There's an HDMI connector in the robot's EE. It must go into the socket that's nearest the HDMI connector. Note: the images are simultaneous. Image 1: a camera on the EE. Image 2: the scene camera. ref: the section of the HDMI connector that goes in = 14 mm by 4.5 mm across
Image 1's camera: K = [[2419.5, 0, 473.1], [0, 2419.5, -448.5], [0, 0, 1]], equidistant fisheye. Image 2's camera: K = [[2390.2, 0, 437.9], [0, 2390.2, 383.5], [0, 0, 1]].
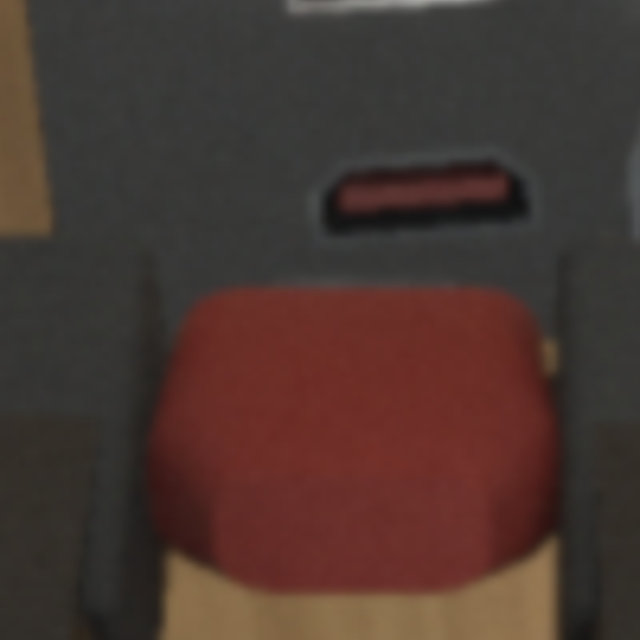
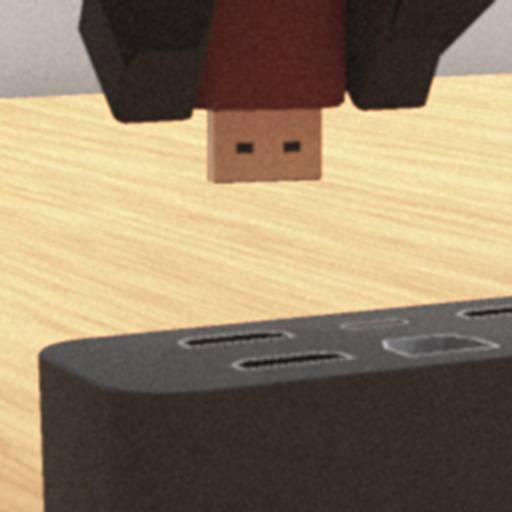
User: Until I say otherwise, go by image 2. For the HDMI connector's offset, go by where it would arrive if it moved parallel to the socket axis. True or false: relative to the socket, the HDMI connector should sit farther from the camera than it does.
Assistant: True

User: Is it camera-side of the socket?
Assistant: Yes.

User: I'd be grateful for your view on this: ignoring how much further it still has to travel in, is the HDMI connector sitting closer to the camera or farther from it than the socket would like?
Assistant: closer

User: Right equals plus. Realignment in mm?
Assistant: 3 mm
